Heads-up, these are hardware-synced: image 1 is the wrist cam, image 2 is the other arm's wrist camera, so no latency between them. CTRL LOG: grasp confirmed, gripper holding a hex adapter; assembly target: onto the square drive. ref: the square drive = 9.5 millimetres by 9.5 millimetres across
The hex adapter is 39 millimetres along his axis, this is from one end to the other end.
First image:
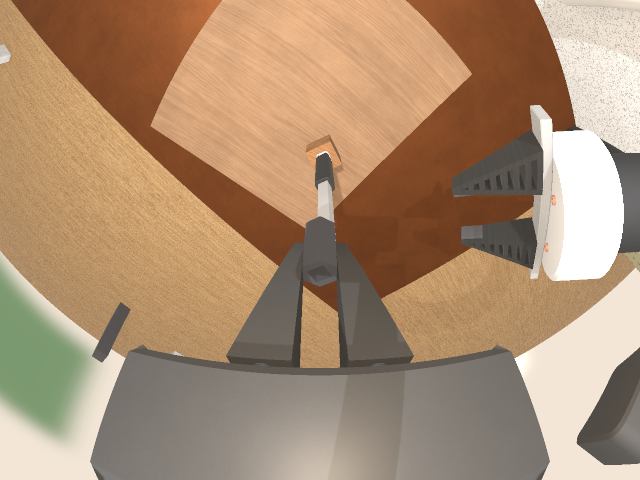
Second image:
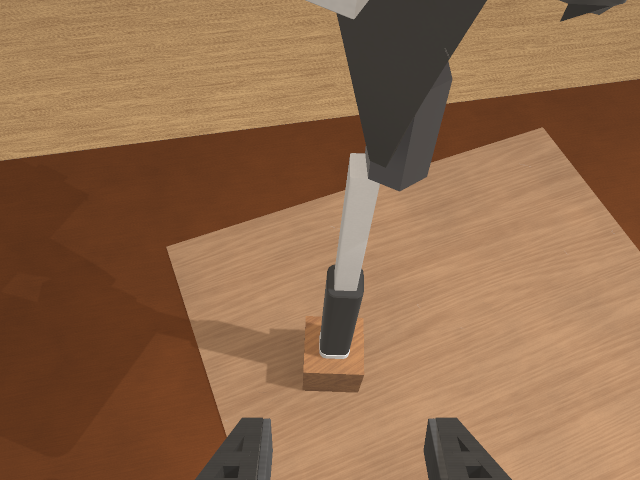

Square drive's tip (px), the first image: (326, 238)
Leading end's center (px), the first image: (320, 229)
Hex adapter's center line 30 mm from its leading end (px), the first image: (319, 262)
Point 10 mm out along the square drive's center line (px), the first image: (326, 248)
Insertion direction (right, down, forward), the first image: [0.00, -0.61, 0.80]
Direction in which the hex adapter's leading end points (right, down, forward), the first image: [0.01, -0.64, 0.77]
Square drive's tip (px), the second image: (365, 165)
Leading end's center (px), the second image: (395, 165)
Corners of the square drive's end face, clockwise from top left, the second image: (350, 152), (380, 154), (381, 179), (350, 177)
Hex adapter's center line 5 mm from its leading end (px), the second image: (397, 154)
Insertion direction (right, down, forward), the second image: [-0.04, 0.51, 0.86]
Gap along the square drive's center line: 0.8 mm
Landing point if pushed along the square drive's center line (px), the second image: (395, 166)
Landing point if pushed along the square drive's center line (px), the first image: (320, 228)

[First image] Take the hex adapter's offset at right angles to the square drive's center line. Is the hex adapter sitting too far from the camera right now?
No

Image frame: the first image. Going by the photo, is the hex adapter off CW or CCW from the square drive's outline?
It's off 4° CCW.

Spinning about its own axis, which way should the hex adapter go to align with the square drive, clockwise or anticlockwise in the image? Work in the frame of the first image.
It should go clockwise.

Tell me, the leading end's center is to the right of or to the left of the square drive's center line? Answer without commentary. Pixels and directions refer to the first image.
Left

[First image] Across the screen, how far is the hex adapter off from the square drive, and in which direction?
4.0 mm to the left

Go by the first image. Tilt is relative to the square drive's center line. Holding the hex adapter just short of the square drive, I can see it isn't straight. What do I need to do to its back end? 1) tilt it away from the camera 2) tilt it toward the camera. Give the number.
2

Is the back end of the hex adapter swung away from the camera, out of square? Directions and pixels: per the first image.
Yes
